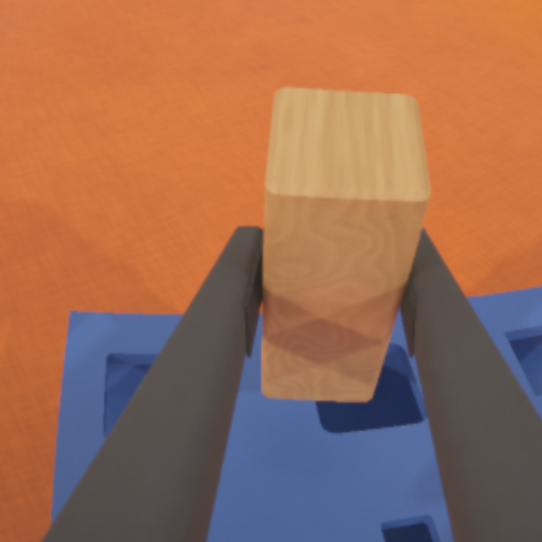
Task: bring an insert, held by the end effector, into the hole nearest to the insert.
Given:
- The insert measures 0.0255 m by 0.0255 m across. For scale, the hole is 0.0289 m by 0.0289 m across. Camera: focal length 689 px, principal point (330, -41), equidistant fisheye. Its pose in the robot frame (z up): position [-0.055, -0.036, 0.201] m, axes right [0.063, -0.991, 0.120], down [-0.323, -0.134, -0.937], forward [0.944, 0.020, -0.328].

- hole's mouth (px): (365, 386)
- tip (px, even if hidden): (317, 356)
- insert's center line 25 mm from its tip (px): (325, 302)
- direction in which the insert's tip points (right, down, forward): [-0.08, 0.88, 0.48]
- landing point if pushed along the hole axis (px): (308, 404)
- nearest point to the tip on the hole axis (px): (379, 337)
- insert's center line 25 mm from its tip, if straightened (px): (330, 288)
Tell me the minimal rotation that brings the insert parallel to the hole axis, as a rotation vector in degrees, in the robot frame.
[2, 9, 0]
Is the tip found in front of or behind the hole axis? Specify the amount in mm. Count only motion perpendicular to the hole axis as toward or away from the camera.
10.3 mm in front
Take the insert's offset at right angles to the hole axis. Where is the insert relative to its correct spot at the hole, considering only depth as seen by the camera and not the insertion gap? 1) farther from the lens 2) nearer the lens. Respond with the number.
2
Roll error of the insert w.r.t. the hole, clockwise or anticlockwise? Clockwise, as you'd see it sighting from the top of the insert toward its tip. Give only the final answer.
clockwise
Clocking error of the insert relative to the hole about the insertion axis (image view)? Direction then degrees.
CW 10 deg
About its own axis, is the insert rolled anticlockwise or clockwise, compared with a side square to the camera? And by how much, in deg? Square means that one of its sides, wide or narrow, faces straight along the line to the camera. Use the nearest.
6 degrees anticlockwise
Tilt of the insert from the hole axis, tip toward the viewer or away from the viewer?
away
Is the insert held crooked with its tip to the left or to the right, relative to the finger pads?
left
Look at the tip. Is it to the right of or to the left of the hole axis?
left
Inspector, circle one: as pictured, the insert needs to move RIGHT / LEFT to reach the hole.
Right
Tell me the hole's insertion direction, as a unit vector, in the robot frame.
[0.00, 0.00, -1.00]
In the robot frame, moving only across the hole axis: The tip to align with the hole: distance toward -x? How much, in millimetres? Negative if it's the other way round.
-8.5
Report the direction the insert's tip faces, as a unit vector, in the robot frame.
[0.16, -0.03, -0.99]
